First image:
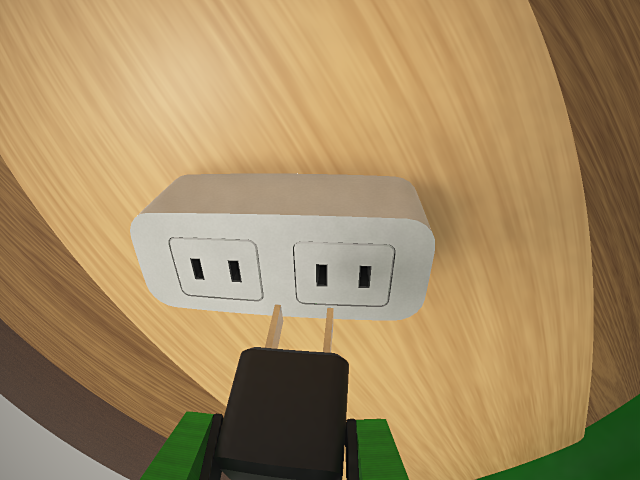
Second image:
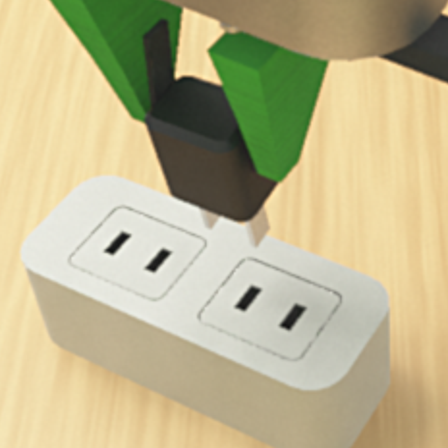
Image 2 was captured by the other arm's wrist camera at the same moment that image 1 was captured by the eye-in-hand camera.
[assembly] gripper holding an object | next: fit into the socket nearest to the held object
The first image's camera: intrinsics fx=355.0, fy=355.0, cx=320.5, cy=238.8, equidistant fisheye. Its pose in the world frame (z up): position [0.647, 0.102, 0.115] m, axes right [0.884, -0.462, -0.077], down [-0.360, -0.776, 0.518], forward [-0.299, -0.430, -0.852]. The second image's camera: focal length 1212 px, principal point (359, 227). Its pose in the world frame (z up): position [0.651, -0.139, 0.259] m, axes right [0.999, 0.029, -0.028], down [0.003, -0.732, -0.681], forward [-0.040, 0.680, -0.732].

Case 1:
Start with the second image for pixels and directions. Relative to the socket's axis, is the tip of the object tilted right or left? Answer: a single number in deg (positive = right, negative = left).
4.9
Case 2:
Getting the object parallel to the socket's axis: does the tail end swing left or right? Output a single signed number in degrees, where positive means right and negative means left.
4.9
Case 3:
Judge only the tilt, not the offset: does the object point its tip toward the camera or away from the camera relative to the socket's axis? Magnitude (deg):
away, 5.2°
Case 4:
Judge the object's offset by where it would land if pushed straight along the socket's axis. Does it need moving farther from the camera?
No.
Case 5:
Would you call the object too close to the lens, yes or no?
No
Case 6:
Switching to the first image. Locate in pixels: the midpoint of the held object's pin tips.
(304, 313)
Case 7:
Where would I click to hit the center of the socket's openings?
(343, 276)
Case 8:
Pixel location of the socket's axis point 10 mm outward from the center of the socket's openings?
(342, 298)
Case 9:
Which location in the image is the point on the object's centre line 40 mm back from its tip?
(279, 474)
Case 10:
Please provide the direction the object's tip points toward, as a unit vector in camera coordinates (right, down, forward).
[0.09, -0.62, 0.78]
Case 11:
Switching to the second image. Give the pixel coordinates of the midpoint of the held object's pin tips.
(238, 229)
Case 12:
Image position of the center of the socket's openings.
(270, 307)
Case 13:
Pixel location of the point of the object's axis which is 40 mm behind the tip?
(204, 114)
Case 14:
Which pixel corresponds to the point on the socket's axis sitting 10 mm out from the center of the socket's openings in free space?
(266, 280)
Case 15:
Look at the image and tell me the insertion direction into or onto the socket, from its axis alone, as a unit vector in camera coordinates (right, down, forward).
[0.03, 0.68, 0.73]
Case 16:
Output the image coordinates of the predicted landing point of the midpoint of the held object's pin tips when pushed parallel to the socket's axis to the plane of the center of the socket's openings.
(246, 284)
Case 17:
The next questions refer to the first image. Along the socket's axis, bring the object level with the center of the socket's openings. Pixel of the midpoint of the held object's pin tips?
(312, 266)
